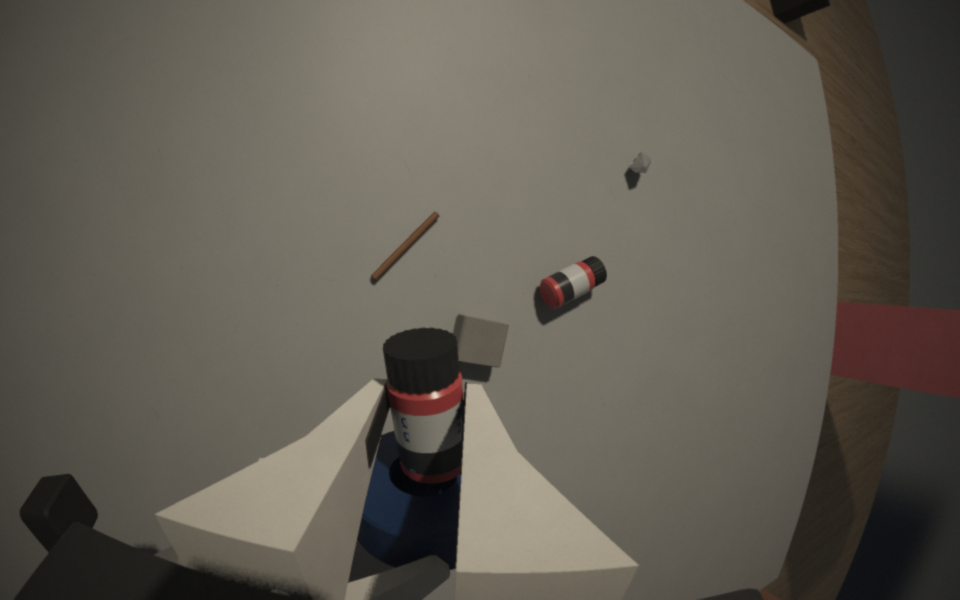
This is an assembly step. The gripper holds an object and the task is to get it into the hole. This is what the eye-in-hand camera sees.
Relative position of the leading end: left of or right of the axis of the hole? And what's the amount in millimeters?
Right, 4.7 mm

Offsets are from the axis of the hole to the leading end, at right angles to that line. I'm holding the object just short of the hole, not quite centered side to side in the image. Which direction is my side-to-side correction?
Leftward.

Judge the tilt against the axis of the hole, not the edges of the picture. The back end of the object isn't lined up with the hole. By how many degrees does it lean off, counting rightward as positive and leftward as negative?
-5°

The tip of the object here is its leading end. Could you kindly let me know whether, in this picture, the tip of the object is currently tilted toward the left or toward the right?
The tip is tilted toward the right.

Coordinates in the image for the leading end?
(435, 464)

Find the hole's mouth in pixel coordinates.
(423, 471)

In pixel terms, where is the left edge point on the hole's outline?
(388, 471)

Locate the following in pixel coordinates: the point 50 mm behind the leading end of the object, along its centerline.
(420, 348)

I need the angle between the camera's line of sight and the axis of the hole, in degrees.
47 degrees

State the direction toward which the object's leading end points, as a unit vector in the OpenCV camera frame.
[0.05, 0.94, 0.34]

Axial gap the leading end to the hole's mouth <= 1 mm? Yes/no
No

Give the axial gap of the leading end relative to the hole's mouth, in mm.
4.8 mm

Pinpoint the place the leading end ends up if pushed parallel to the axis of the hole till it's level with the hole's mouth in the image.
(435, 473)

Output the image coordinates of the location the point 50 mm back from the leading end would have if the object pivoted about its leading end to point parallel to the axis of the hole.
(434, 349)
